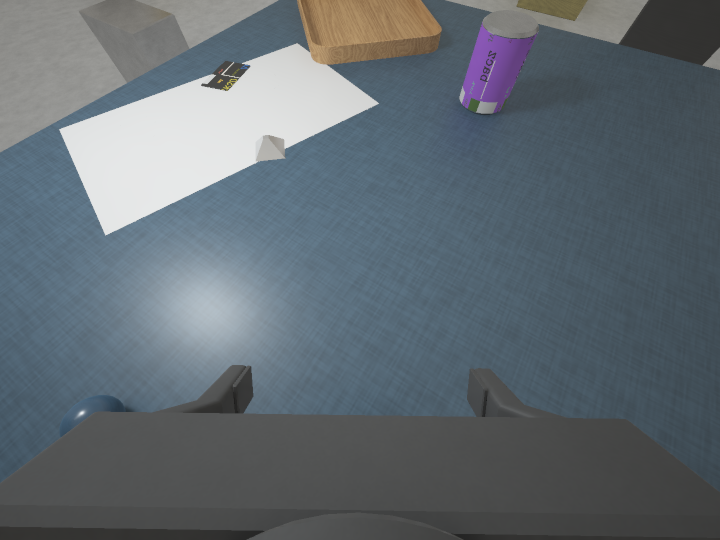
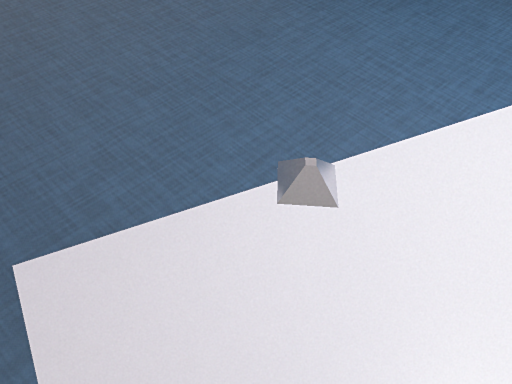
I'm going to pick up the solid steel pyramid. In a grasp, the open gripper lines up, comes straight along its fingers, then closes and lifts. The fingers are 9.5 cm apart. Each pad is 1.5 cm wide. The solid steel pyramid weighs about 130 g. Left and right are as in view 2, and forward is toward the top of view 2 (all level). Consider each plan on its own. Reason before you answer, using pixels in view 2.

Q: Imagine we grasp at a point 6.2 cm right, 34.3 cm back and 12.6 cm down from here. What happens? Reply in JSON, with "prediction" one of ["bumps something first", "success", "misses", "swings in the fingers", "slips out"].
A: Open fingertips: [247, 130] and [380, 154]
Their height above the table: 2.5 cm
Way in: clear.
Between the pads: nothing. They close 1.1 cm short of it.
Answer: {"prediction": "misses"}

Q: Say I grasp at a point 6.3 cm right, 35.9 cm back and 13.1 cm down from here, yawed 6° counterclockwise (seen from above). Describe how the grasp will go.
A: Open fingertips: [246, 153] and [383, 169]
Their height above the table: 2.1 cm
Way in: clear.
The fingers overlap it by 0.2 cm from their tips.
They meet a corner or a slope.
That's too steep for friction to hold.
Answer: It slips out as the fingers close.
